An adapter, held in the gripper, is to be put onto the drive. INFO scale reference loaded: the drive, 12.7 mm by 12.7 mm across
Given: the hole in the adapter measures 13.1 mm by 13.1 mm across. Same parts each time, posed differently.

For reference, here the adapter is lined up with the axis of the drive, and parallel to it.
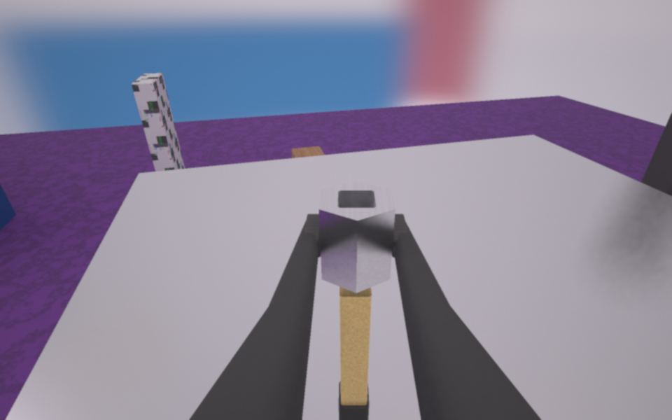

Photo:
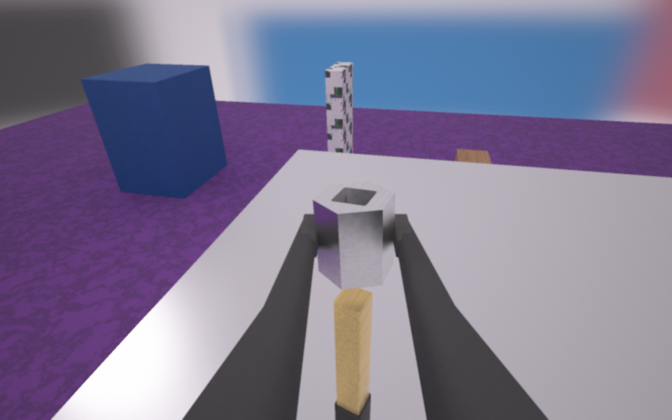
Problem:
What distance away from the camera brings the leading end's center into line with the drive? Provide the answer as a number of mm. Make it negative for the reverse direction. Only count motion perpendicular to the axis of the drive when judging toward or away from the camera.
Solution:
0.9
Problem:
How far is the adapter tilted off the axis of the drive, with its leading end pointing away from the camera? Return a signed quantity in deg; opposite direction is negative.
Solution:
-4.1

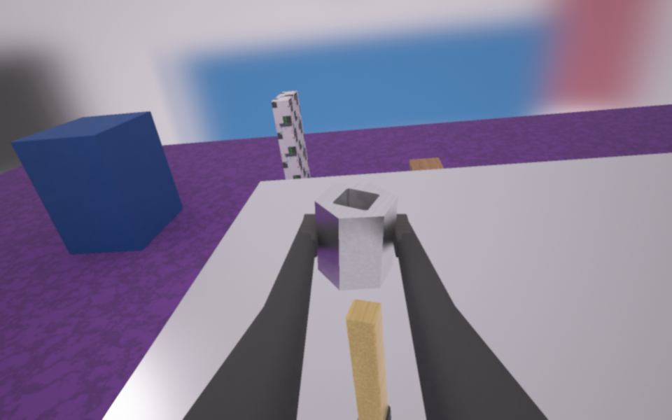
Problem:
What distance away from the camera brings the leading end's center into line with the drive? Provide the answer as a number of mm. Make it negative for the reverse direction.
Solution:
0.8
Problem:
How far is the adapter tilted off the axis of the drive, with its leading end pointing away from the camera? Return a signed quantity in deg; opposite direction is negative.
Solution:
2.5

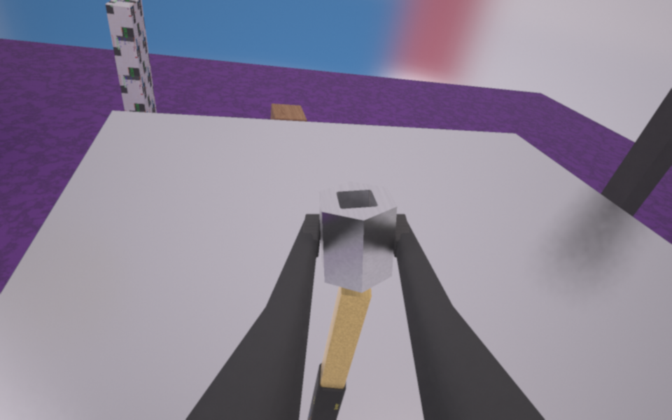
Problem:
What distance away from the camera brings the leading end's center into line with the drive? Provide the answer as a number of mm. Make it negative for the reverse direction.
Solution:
4.2
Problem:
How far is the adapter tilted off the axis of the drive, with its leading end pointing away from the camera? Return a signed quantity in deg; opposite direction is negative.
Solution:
-3.5

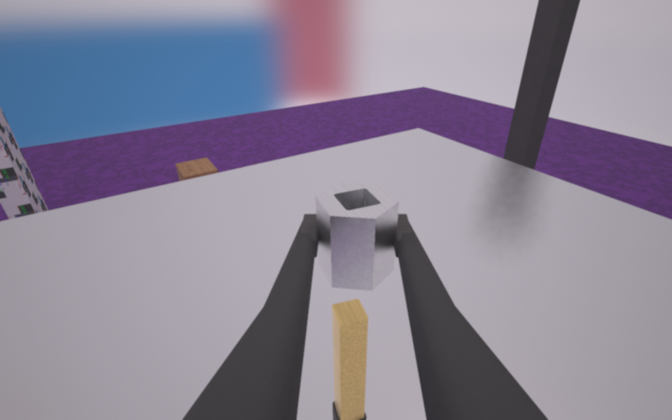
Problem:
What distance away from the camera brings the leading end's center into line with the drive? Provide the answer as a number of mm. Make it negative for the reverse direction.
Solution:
0.5
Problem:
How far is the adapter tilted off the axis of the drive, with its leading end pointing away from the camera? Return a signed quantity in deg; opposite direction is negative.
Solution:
0.0

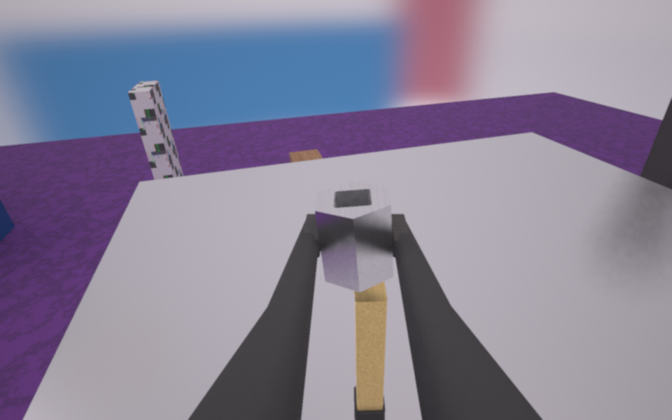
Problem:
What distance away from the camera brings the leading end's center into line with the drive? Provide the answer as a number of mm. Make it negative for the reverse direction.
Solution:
-0.6
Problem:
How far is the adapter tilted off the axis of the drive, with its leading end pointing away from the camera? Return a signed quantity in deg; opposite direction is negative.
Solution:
-0.7

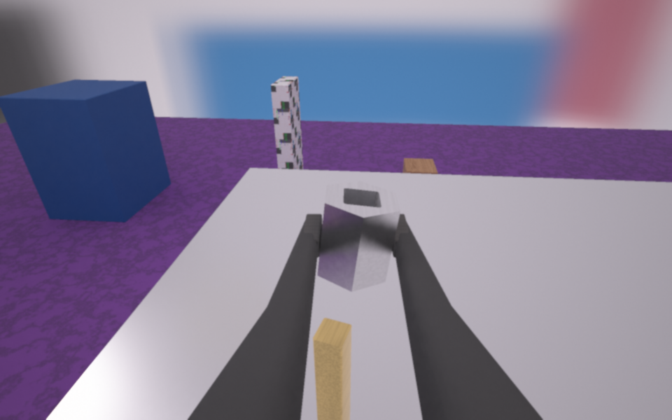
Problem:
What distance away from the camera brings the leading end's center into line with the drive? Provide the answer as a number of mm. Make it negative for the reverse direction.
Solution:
-7.0
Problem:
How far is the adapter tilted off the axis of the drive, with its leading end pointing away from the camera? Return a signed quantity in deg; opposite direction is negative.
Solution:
-0.9
